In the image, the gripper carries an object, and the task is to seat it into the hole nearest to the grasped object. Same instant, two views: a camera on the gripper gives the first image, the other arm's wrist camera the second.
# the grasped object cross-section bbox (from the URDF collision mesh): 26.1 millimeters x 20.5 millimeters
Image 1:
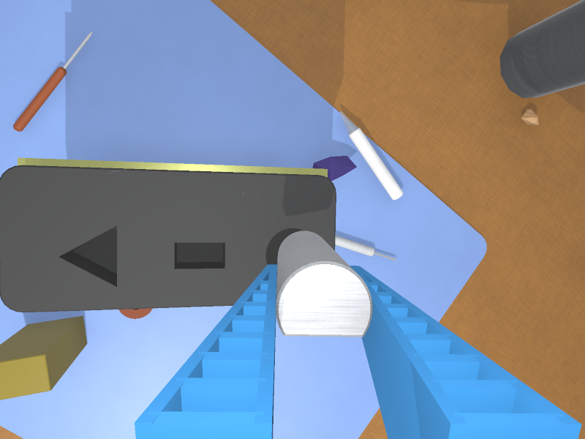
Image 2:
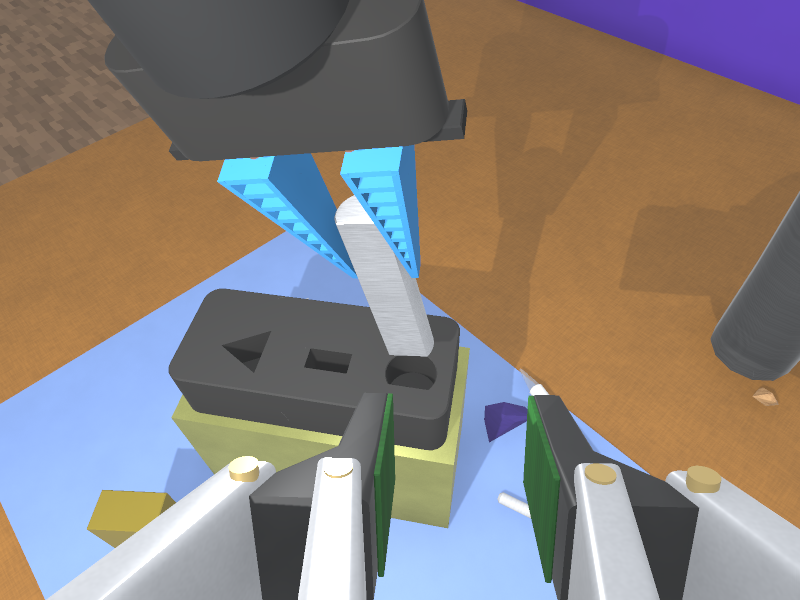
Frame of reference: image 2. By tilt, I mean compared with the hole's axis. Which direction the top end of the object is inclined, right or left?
It is inclined to the left.
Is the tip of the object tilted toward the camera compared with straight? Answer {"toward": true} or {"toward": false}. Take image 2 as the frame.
{"toward": true}
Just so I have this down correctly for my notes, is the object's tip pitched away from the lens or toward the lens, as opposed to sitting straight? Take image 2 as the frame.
Toward
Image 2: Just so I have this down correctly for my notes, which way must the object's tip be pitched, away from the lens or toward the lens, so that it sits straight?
Away
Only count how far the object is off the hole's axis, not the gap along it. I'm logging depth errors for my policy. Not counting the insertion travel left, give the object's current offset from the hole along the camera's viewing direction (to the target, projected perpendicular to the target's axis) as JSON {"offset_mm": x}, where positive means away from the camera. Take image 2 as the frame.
{"offset_mm": 2}
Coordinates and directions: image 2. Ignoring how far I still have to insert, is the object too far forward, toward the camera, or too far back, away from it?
It's too far back.
